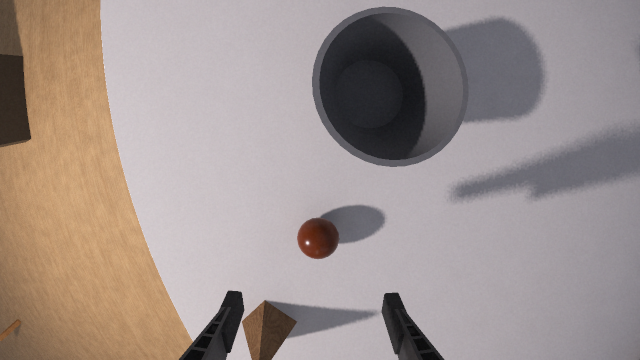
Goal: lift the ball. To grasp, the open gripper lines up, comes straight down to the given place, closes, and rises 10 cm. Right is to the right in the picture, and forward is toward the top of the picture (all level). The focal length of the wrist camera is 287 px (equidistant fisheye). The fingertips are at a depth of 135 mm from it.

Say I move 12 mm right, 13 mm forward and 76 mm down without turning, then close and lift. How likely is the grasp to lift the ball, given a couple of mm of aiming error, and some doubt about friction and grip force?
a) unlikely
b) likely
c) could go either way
c
